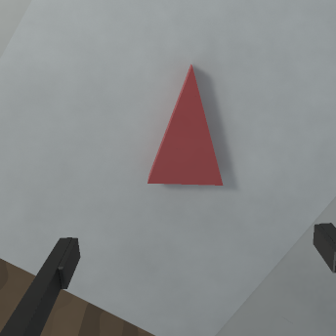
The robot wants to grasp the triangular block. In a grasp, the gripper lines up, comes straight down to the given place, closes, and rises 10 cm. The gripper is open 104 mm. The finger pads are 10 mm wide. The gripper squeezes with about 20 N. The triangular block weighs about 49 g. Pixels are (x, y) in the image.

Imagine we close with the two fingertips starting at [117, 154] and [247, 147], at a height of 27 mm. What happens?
The fingers miss it, and close on air.
